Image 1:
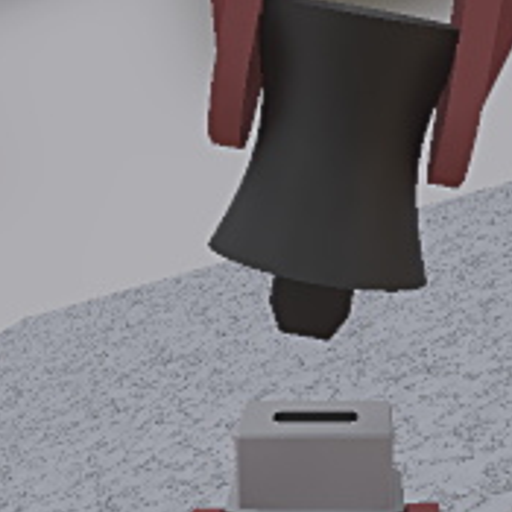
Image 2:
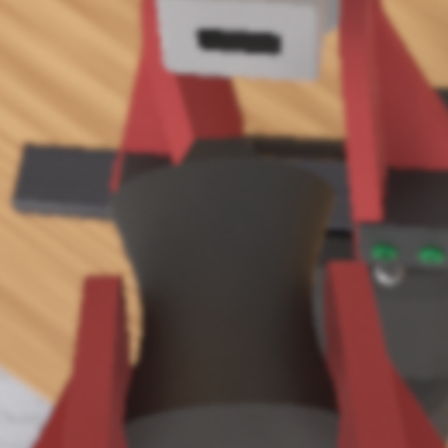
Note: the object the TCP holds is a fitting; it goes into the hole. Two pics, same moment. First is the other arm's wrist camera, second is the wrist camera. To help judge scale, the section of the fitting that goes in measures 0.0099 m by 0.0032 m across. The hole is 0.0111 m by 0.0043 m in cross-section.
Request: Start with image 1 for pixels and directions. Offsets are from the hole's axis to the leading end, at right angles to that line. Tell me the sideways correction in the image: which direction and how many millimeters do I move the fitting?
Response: Right, 1.2 mm

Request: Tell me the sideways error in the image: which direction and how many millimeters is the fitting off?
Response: Left, 1.2 mm

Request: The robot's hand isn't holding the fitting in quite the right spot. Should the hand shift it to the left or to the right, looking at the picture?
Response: It should shift it to the right.

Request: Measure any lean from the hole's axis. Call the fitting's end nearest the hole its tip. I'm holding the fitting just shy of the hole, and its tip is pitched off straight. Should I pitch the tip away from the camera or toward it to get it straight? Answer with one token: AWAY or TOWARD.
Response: TOWARD

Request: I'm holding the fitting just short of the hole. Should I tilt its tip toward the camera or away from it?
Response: Toward the camera.

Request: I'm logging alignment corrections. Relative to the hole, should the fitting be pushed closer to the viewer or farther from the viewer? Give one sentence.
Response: It should be pushed farther from the viewer.

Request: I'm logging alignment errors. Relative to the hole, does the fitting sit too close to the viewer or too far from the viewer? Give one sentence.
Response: It sits too close to the viewer.

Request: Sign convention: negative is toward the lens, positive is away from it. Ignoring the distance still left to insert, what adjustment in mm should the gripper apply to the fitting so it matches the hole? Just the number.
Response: 4.9

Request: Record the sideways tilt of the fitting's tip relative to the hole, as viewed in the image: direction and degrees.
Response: Left, 10.6°

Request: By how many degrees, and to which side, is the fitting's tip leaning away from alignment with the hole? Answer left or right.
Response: 10.6 degrees, left
